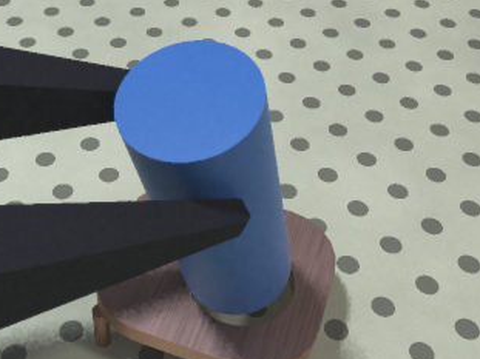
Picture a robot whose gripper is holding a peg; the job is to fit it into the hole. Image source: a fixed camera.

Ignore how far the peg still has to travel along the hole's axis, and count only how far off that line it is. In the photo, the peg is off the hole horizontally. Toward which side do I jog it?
The right side
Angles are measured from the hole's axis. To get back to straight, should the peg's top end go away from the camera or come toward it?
Away
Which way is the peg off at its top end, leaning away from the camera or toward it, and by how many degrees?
Toward the camera, 12°
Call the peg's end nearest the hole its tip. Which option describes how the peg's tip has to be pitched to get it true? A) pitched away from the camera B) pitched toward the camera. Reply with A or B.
B
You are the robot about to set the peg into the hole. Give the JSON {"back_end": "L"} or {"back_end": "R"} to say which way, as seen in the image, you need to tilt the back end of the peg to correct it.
{"back_end": "R"}
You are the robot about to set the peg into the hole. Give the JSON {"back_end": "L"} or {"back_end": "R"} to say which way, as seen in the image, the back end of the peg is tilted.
{"back_end": "L"}
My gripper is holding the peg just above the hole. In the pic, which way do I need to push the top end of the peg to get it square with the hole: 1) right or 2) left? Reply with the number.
1
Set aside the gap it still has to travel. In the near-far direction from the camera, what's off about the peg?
It's too near the camera.
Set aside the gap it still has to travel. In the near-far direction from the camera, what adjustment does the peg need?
Move it farther from the camera.
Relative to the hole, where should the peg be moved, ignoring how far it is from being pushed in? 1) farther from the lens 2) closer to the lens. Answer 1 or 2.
1
